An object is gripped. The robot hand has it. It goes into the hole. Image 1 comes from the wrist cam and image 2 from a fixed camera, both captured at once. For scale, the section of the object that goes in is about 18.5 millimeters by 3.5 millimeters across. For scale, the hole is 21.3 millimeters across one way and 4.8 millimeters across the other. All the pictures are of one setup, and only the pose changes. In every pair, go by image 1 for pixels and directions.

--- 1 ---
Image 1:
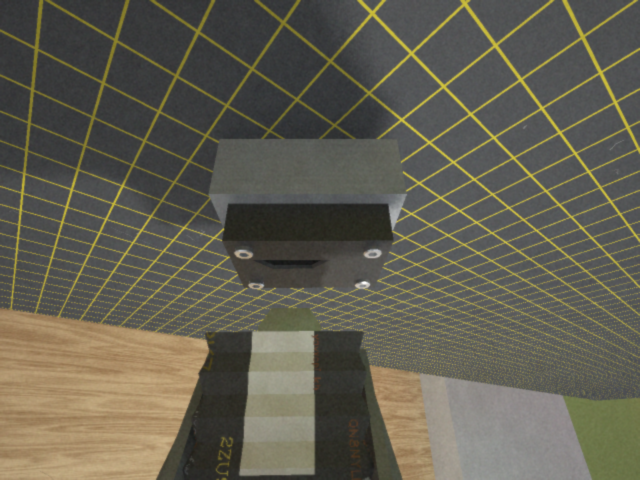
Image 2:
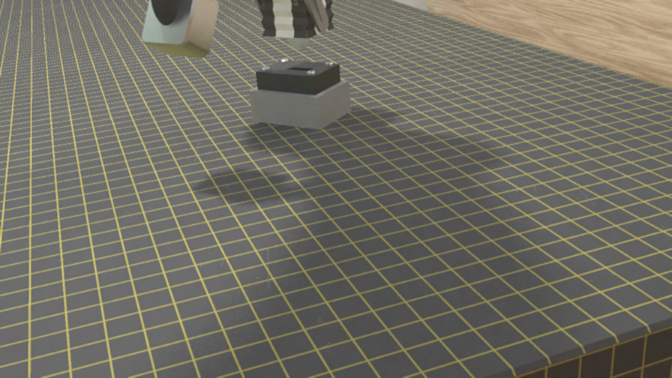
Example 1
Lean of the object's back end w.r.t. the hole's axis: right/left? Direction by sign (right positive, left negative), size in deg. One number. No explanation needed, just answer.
0
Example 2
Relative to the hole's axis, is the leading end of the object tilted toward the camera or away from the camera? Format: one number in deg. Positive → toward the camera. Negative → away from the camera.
0
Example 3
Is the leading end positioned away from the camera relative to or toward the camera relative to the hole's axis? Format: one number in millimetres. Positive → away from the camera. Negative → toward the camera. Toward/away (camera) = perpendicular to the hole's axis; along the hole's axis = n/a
0.0
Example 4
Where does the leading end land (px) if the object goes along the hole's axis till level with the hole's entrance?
(292, 264)
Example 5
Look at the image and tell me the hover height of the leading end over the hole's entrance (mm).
15.4 mm

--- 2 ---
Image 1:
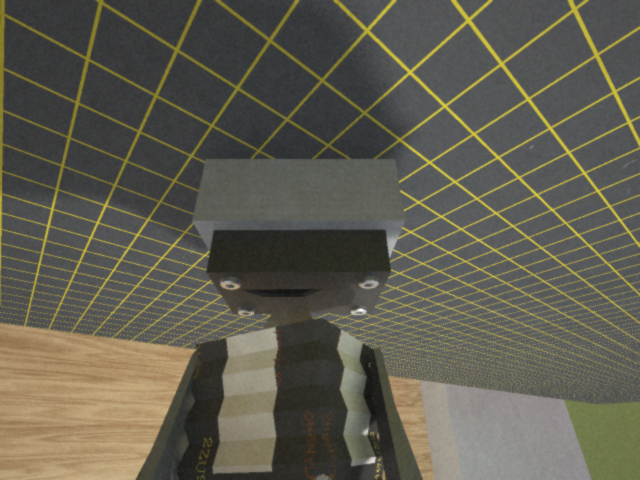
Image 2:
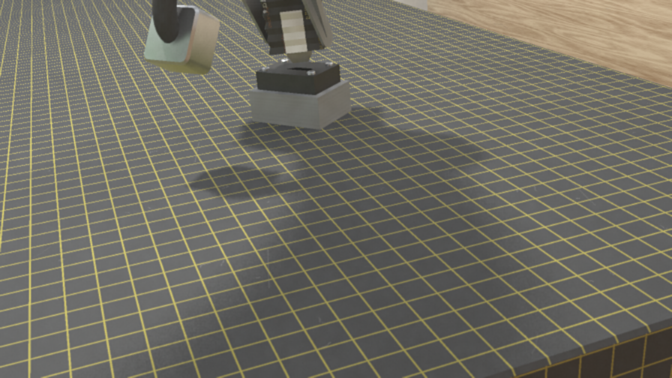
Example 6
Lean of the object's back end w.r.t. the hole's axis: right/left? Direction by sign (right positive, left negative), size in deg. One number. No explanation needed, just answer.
+2
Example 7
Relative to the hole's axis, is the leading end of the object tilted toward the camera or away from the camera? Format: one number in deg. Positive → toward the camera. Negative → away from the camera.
-2
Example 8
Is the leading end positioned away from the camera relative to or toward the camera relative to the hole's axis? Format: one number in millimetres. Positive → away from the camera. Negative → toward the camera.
+1.9
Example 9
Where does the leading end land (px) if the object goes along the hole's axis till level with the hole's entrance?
(290, 295)
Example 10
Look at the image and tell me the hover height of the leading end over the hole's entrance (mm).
4.6 mm

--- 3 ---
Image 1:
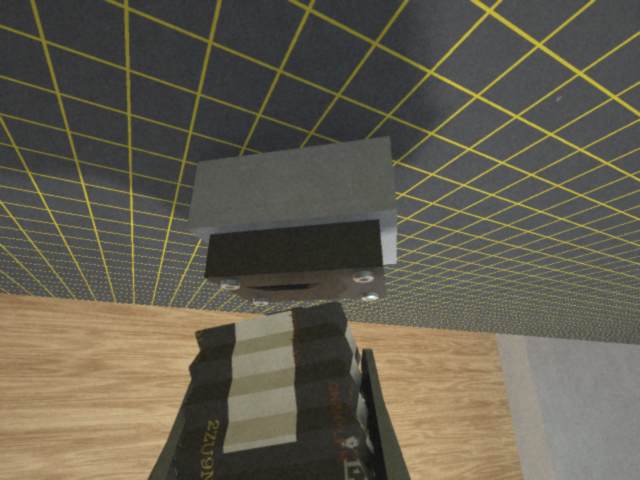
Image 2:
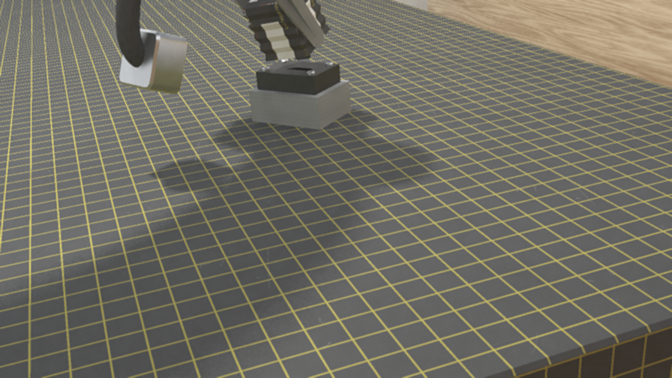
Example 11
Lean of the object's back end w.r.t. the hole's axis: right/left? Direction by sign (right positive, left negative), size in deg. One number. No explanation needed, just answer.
+3
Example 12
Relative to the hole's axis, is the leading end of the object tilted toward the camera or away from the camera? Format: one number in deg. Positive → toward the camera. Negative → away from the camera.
-21
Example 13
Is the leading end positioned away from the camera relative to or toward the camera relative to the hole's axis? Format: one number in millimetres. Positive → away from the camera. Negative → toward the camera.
+3.2
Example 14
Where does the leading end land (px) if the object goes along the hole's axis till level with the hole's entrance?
(286, 290)
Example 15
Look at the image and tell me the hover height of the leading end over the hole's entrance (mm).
7.0 mm

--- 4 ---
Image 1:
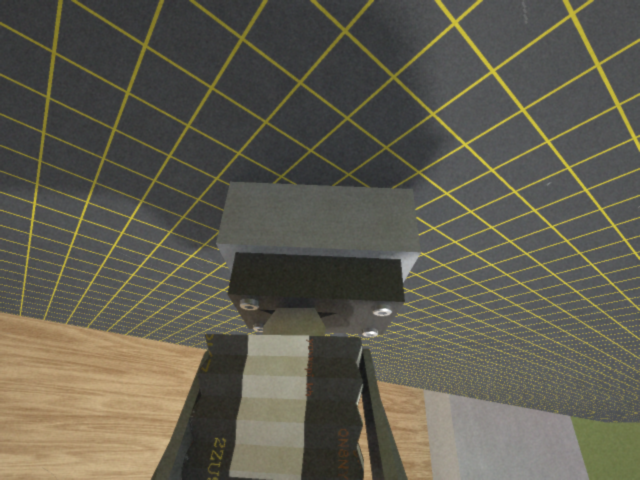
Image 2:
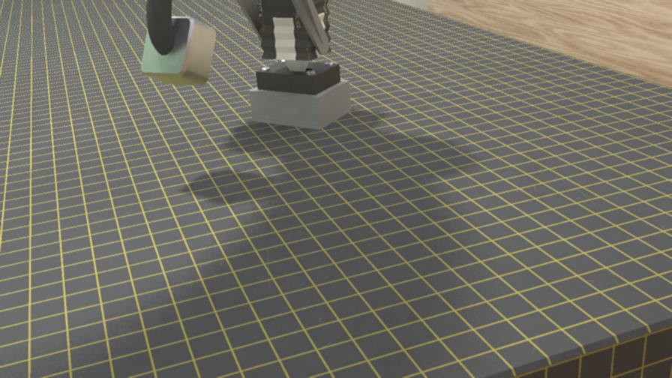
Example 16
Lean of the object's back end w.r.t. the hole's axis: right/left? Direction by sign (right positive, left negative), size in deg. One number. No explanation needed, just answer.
0
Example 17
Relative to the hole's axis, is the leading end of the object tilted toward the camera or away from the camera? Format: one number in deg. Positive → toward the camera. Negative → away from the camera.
+3
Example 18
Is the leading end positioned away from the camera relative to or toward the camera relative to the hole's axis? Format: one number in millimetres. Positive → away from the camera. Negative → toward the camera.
-5.9
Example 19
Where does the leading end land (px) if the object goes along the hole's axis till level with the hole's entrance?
(296, 308)
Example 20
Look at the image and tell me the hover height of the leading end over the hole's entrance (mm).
0.2 mm

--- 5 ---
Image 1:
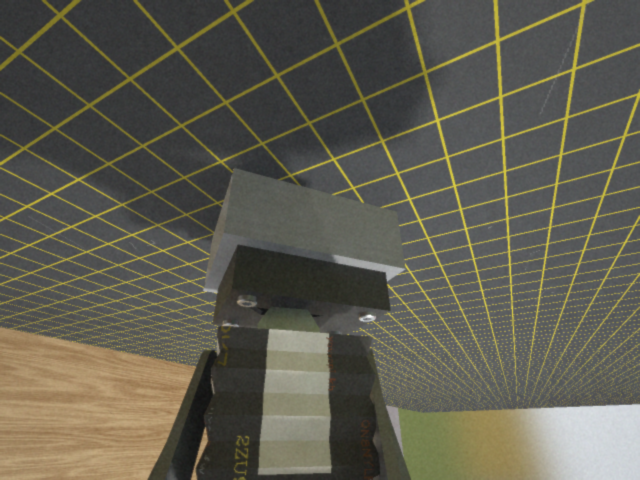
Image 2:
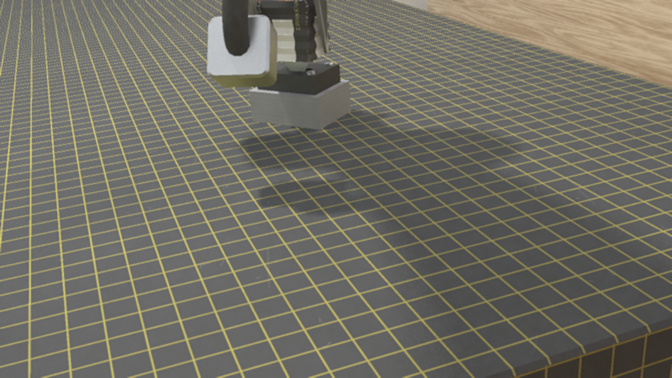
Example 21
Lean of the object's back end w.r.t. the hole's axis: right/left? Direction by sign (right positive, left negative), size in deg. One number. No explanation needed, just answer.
-1
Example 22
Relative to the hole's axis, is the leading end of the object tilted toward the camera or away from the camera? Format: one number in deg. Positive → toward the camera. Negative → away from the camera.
0
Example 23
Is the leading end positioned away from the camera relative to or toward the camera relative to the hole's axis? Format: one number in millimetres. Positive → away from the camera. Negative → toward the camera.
-5.5
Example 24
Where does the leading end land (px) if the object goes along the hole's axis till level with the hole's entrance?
(288, 308)
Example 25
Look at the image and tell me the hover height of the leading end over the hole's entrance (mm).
0.2 mm
